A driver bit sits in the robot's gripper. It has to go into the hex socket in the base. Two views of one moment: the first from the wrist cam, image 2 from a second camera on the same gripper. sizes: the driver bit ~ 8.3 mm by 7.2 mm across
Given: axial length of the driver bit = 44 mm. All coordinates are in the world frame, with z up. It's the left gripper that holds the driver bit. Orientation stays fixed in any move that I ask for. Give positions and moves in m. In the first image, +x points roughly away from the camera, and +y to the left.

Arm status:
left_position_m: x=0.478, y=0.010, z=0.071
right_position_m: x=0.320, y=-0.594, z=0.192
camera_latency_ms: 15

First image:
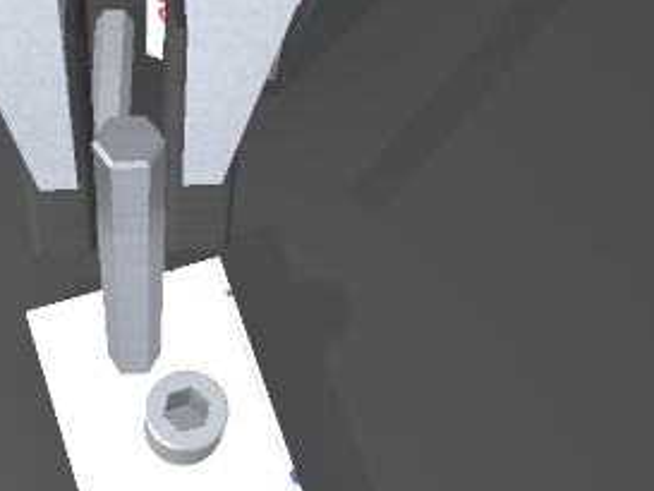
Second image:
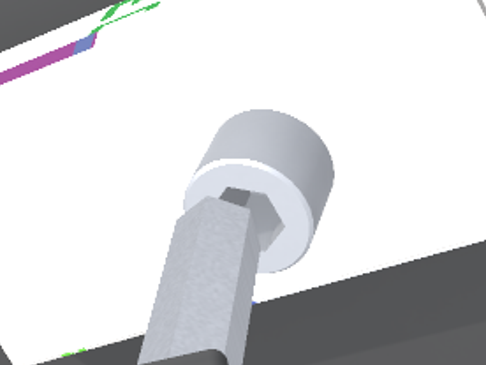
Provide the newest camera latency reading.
15 ms

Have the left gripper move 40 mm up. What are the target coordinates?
x=0.478, y=0.010, z=0.111

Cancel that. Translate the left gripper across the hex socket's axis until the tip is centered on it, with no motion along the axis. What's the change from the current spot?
x=-0.004, y=-0.009, z=0.000
